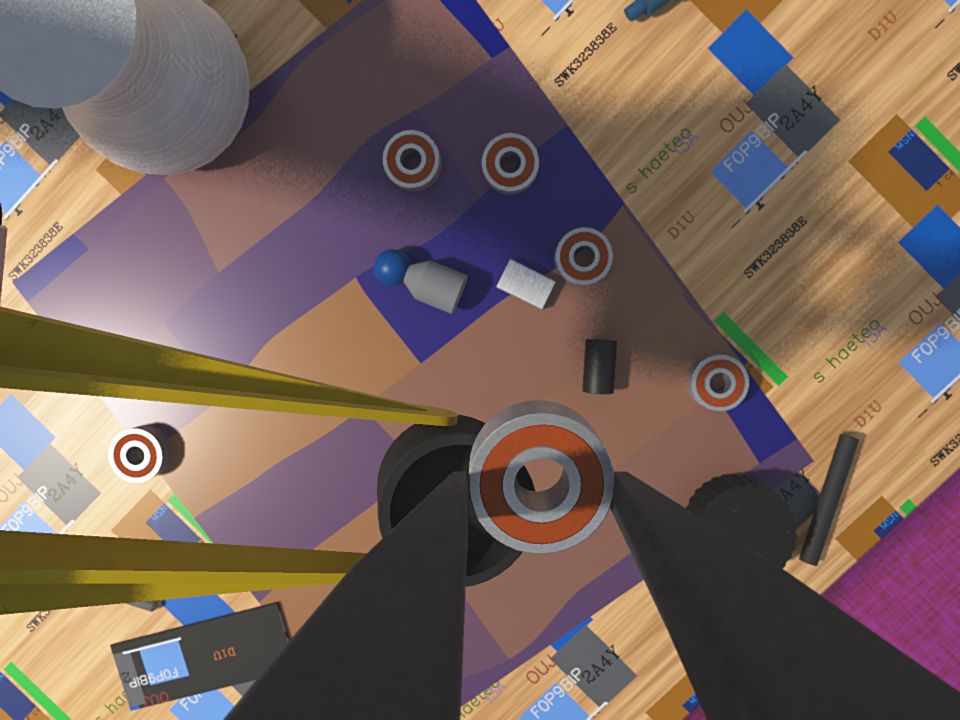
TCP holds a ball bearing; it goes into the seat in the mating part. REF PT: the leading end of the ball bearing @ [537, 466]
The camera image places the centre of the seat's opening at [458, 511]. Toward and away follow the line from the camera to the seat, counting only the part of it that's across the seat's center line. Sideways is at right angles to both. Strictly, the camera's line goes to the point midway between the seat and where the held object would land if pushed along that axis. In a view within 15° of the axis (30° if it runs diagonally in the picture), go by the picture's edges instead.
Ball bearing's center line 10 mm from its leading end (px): [540, 479]
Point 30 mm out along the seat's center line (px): [475, 559]
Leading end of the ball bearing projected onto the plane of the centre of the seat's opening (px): [534, 463]

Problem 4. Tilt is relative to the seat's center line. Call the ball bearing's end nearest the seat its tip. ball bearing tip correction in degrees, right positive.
-8

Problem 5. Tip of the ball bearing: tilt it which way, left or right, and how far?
8° to the left

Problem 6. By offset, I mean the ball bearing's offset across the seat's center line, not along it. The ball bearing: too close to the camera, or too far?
Too close

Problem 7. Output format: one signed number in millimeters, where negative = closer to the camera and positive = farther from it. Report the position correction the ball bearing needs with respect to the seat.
1.1

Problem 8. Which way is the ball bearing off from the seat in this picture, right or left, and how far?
Right, 21.6 mm

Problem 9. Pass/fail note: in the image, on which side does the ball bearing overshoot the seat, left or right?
Right
